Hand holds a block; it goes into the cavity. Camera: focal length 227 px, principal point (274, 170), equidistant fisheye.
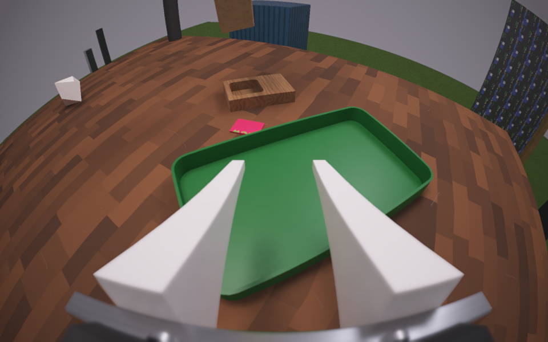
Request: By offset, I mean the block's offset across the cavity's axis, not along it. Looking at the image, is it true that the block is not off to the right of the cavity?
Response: Yes
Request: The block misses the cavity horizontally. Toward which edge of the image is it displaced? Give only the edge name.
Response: left
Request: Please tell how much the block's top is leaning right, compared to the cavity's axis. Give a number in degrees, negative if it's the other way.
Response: -5.5
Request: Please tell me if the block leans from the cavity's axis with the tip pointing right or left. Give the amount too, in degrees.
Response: 5.5° right
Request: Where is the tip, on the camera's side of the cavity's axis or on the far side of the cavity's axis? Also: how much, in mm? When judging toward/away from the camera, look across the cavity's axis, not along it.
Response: Hard to tell from this view: probably between 9.0 mm to the camera's side and 3.0 mm to the far side. A closer look or another angle would help.
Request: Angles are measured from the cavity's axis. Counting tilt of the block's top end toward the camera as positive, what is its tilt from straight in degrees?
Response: 12.8°
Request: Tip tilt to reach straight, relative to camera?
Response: 12.8° toward the camera.
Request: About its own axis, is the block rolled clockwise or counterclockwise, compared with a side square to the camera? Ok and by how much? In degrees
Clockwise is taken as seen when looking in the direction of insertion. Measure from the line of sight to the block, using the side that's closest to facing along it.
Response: 7.5° counterclockwise
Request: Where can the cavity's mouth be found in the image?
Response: (245, 86)
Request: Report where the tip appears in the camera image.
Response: (235, 24)
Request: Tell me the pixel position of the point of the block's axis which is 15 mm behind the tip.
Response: (234, 12)
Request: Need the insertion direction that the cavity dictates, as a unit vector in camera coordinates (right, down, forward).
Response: [-0.02, 0.67, 0.74]
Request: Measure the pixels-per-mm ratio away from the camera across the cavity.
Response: 0.3
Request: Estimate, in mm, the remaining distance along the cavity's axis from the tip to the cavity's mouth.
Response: 84.3 mm
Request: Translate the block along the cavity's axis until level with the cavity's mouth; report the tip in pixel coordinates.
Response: (239, 87)
